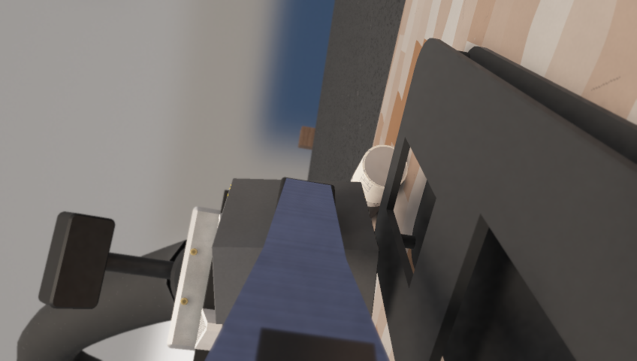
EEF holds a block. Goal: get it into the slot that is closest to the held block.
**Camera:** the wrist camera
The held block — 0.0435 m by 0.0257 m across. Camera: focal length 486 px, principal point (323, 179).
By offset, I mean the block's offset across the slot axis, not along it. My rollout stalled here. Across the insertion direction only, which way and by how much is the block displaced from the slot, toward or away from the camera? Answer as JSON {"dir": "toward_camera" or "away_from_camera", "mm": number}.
{"dir": "away_from_camera", "mm": 12.6}
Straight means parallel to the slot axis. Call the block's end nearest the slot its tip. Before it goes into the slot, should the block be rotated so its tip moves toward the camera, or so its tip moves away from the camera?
It should be rotated so its tip moves away from the camera.
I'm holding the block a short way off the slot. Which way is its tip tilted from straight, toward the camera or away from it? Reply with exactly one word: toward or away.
toward
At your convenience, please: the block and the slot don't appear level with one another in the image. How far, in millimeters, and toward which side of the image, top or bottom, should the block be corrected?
Toward the top, 14.6 mm
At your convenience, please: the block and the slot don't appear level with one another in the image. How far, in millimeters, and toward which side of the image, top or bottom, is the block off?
Toward the bottom, 14.6 mm
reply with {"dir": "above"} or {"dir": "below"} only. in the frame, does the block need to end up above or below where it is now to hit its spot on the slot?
{"dir": "above"}
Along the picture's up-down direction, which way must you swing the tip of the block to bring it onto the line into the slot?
Downward
